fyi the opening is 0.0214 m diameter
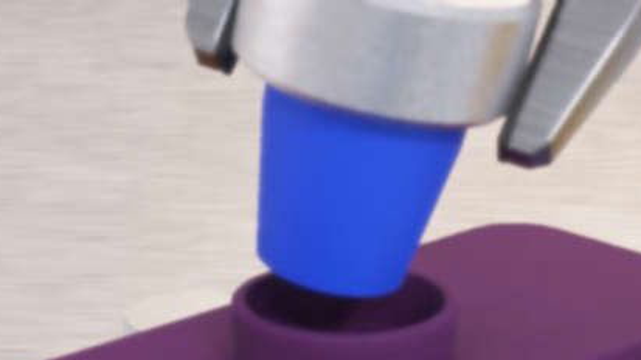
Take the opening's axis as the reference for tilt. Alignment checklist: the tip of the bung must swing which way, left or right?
right

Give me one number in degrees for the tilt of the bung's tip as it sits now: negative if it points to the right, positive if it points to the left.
+11.4°

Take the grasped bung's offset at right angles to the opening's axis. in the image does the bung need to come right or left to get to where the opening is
right

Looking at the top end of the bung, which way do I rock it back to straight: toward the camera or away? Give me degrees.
Away from the camera, 3.2°

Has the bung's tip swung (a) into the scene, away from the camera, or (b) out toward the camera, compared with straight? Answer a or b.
a
